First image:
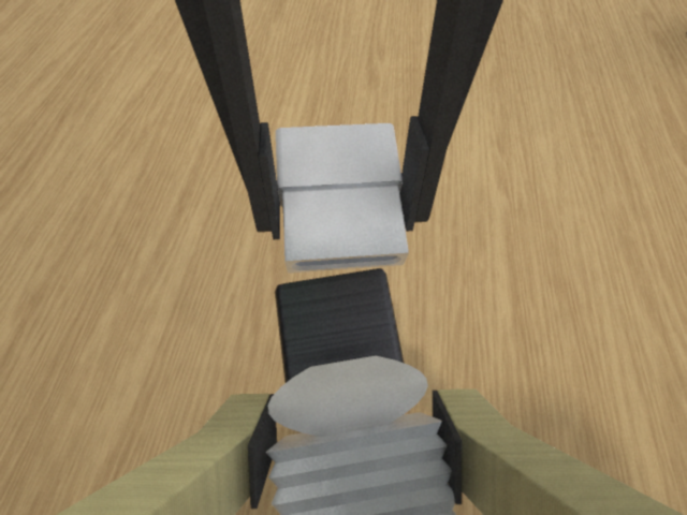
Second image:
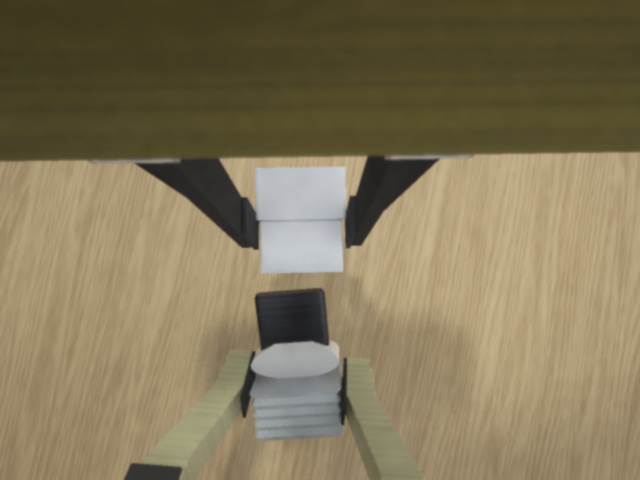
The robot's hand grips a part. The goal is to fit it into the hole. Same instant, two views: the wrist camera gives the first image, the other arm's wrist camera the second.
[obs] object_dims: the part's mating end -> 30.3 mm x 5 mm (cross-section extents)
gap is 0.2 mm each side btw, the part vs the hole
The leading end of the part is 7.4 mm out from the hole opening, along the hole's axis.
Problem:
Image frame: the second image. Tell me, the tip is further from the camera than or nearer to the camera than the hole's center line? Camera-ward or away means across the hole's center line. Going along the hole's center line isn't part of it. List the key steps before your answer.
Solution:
The second image: tip at (289, 291), hole at (302, 270)
The first image: tip at (330, 278), hole at (346, 263)
Let g be the gap along the axis, d the offset away from the second image's camera, and s the offset to the right in the second image
s ≈ -6.1 mm
In the second image it looks 8.9 mm out along the axis: 0.98 g - 0.18 d = 8.9
In the first image it looks 3.5 mm out along the axis: 0.94 g + 0.35 d + 0.05 s = 3.5
Solving: g = 7.4 mm, d = -9.1 mm
So: Nearer
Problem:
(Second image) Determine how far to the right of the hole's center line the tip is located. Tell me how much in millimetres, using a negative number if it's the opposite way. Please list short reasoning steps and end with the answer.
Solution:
Tip at (289, 291), hole at (302, 270)
Gap along the axis ≈ 7.4 mm
Pushed straight in, it lands at (288, 274)
Its miss has a component of 14.1 px to the left
Scale that way ≈ 2.31 px/mm
Offset = 14.1 / 2.31 = 6.1 mm
So: -6.1
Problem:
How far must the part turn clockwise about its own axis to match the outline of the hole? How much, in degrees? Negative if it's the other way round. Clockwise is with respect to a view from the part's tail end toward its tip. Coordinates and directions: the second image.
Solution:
+3
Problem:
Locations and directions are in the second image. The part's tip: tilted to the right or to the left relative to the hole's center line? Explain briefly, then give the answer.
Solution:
Tip at (289, 291)
50 mm back along its center line: (300, 398)
If it were straight, that would be at (291, 403)
The difference has a component of 9.1 px to the right
At about 2.27 px/mm, that's 9.1 / 2.27 = 4.0 mm
Its tail end leans asin(4.0 / 50) = 5° that way, so its tip points to the left
So: Left
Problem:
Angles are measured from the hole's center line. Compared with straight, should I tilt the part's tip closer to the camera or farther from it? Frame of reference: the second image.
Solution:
Farther from the camera.
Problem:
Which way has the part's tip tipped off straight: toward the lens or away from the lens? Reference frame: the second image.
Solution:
Toward the lens, by 4°.
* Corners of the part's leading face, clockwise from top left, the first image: (276, 284), (382, 267), (381, 272), (279, 288)
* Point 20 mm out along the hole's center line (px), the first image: (353, 330)
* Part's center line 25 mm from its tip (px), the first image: (345, 373)
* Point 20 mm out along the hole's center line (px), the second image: (303, 314)
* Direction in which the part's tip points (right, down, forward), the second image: [-0.09, -0.98, -0.18]
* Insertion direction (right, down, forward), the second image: [-0.02, -0.99, -0.10]
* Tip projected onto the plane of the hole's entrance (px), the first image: (328, 252)
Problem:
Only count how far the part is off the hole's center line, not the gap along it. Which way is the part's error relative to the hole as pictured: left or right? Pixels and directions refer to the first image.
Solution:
Left
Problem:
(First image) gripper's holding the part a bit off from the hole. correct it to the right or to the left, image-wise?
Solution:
to the right
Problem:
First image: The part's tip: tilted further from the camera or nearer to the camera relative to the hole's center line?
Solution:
Nearer
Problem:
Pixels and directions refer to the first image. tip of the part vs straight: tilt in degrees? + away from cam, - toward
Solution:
-5°
